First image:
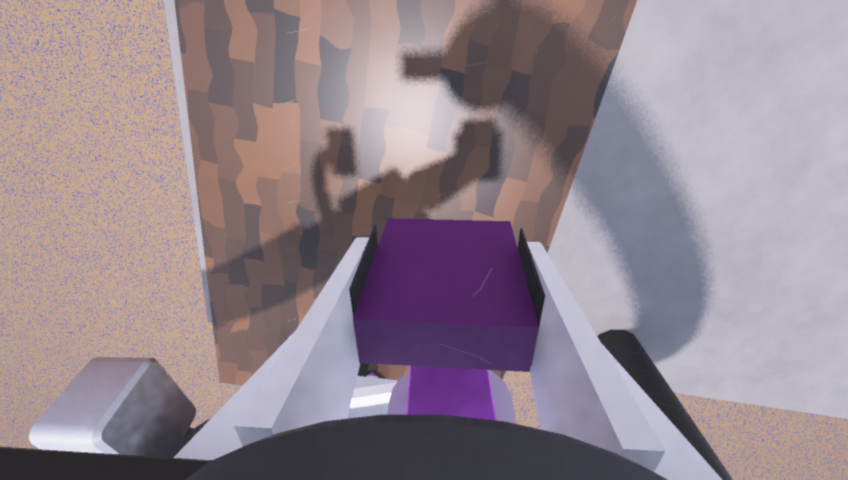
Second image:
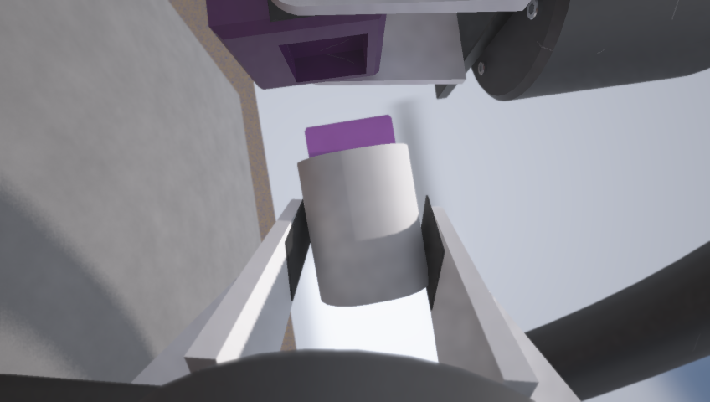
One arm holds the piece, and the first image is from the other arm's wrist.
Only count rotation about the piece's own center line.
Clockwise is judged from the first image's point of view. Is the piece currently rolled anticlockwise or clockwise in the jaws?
anticlockwise
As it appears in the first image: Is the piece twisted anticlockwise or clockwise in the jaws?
anticlockwise
